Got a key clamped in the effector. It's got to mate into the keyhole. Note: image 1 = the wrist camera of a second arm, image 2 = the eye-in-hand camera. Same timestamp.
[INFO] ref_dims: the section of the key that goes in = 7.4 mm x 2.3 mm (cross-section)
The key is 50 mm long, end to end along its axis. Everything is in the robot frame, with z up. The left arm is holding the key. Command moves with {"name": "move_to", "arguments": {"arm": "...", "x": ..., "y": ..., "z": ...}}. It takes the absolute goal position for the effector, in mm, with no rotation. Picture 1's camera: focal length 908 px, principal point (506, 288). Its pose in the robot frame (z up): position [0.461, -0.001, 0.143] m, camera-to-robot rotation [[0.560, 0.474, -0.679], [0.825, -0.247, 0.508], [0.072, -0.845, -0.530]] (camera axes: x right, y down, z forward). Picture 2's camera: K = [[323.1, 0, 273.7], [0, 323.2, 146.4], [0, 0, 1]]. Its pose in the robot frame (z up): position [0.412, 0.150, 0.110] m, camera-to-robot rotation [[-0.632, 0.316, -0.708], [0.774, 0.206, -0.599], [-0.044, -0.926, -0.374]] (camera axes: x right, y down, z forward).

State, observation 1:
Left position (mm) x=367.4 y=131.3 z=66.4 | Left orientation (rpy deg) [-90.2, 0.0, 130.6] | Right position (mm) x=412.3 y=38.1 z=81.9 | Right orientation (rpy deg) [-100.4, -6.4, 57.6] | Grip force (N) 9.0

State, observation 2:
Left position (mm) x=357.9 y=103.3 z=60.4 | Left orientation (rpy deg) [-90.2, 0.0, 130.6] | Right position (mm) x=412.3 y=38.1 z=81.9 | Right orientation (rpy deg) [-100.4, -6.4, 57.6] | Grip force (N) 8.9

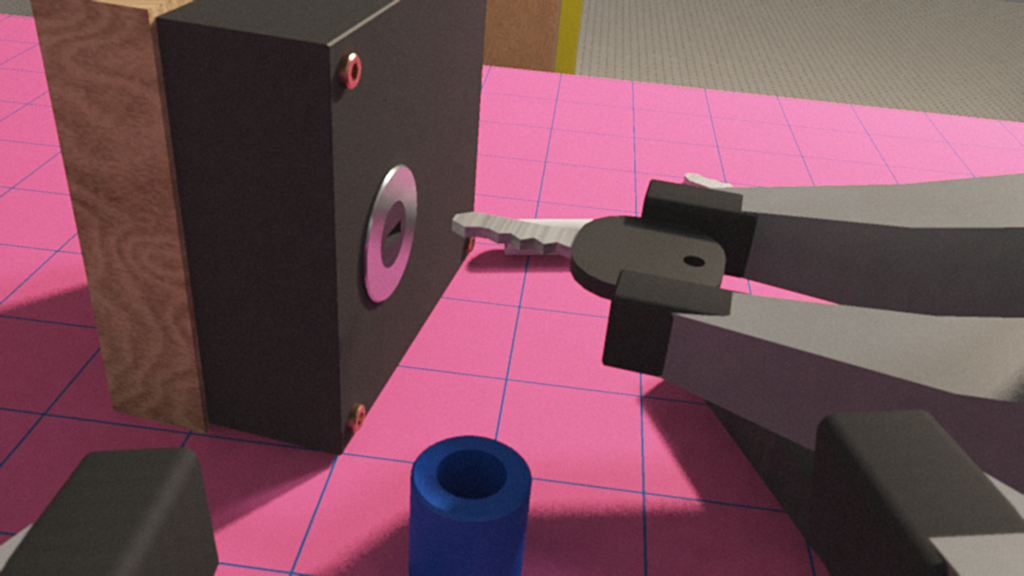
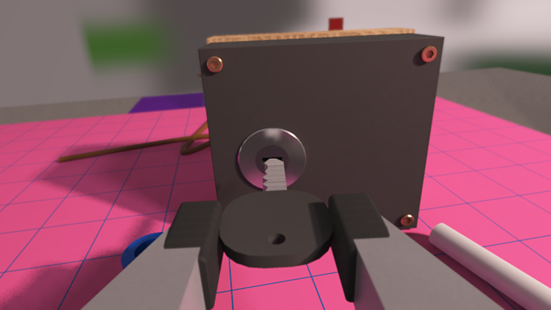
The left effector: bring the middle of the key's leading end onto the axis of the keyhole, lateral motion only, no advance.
{"name": "move_to", "arguments": {"arm": "left", "x": 358.0, "y": 103.2, "z": 55.4}}
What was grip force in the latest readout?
8.9 N
